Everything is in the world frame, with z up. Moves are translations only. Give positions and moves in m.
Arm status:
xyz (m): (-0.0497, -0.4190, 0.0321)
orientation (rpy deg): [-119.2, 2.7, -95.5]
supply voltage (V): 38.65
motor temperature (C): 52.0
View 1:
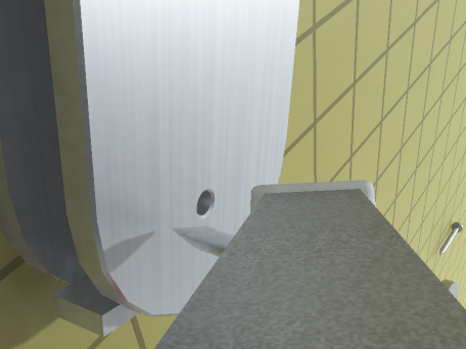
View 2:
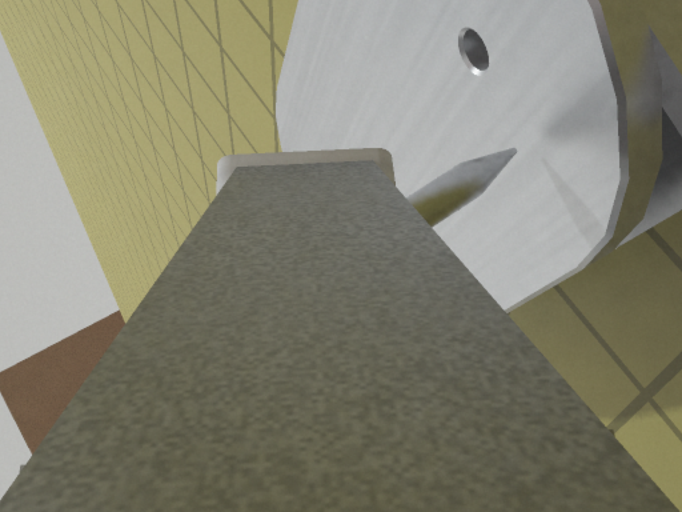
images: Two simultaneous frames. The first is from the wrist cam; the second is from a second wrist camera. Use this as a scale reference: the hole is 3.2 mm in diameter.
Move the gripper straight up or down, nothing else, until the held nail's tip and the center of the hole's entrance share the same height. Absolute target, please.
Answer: (-0.0497, -0.4190, 0.0307)
